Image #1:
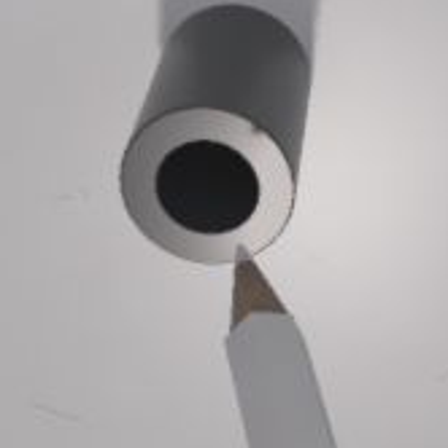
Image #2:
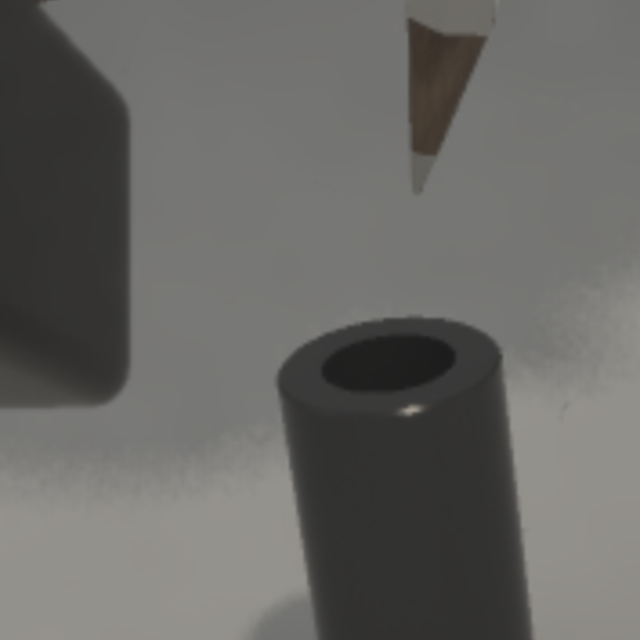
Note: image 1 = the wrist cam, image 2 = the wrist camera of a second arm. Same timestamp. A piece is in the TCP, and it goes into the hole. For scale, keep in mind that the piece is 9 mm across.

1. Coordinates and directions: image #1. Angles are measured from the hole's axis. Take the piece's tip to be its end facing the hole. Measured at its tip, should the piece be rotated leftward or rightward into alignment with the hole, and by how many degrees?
Rightward, 15.7°
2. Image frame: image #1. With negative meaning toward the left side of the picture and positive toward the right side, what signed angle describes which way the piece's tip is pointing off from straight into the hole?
-15.7°
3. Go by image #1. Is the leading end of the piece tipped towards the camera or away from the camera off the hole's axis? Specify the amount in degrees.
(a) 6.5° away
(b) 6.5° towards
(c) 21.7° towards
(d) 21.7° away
b
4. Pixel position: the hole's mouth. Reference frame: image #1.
(207, 188)
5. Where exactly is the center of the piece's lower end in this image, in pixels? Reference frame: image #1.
(240, 246)
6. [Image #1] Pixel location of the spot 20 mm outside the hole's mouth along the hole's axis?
(188, 264)
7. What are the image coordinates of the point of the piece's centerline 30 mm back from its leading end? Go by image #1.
(287, 424)
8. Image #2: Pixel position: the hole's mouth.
(388, 363)
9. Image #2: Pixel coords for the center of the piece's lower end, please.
(416, 192)
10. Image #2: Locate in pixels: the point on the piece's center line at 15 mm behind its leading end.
(445, 38)
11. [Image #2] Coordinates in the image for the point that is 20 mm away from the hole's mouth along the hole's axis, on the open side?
(361, 163)
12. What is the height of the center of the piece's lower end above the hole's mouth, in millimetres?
15.5 mm
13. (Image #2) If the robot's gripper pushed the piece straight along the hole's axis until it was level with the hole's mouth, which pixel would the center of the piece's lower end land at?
(435, 345)
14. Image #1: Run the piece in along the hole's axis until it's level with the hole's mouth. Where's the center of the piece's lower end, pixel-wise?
(251, 189)
